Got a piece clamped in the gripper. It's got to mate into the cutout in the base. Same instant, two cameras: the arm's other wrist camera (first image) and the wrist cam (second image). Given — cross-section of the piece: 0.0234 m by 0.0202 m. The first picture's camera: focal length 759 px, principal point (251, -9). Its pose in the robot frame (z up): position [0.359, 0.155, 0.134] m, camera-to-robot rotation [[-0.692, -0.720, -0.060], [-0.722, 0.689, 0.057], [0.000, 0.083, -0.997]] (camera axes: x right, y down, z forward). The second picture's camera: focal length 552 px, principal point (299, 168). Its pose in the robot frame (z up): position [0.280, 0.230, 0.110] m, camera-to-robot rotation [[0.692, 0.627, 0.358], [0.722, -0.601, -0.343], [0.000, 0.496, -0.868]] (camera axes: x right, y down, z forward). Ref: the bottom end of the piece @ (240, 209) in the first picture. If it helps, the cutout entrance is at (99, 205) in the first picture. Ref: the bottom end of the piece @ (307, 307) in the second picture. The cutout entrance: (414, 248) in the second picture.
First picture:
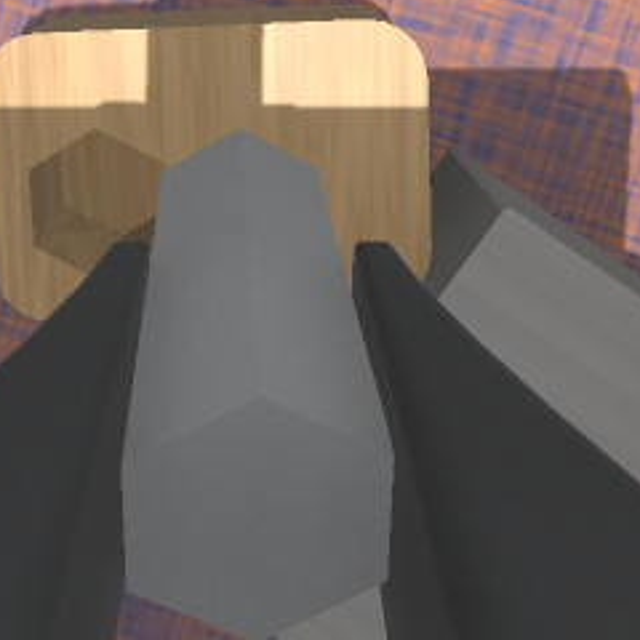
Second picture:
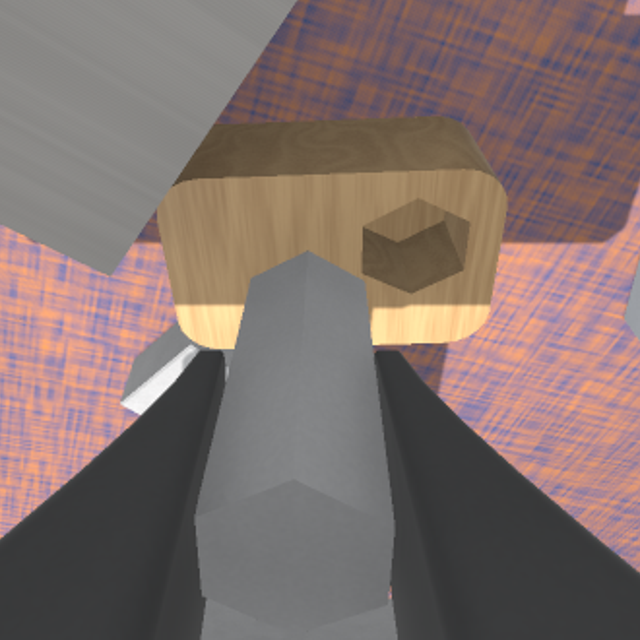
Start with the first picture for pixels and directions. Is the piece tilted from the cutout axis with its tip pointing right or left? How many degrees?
5 degrees left

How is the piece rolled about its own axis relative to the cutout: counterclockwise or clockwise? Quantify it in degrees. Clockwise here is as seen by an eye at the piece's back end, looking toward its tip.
2 degrees clockwise

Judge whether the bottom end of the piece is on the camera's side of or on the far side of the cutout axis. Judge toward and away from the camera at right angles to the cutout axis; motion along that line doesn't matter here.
Camera's side

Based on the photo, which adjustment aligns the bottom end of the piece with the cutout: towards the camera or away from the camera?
Away

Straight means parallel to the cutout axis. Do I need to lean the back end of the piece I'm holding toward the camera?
Yes.
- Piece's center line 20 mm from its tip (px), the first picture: (246, 306)
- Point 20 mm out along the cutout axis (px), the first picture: (67, 264)
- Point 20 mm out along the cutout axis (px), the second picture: (436, 324)
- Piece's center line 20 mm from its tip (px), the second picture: (303, 386)
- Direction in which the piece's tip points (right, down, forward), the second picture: [0.05, -0.35, 0.94]
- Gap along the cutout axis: 12.0 mm
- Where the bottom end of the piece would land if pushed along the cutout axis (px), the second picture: (306, 264)
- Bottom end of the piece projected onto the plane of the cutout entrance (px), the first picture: (241, 179)

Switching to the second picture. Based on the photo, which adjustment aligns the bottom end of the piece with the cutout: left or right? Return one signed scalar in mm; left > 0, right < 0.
-21.6

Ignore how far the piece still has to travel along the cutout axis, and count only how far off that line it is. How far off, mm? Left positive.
21.6 mm
